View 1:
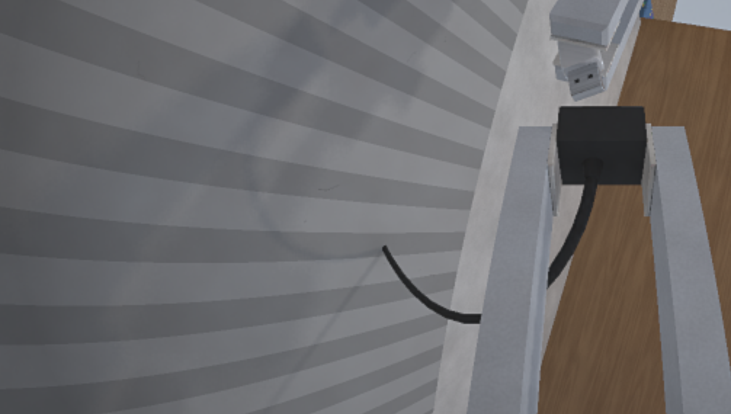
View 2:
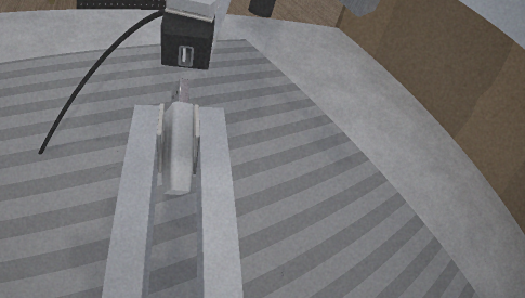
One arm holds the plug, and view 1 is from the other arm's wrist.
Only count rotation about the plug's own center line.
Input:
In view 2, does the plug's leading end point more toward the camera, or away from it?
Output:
Away
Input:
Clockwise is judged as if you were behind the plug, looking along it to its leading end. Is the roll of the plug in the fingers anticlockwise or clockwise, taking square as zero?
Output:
Clockwise
